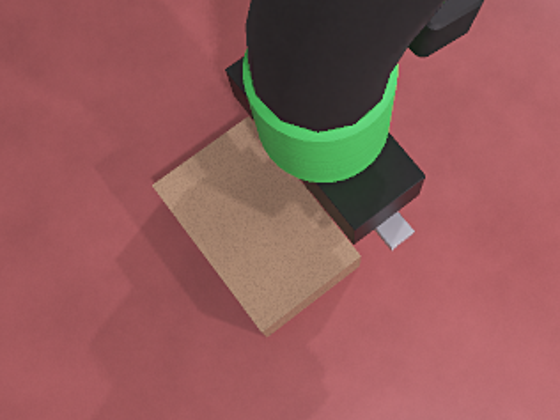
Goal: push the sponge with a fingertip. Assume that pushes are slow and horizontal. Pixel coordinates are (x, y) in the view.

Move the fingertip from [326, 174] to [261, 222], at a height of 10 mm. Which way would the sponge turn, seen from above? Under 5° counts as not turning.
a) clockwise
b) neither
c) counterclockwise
b
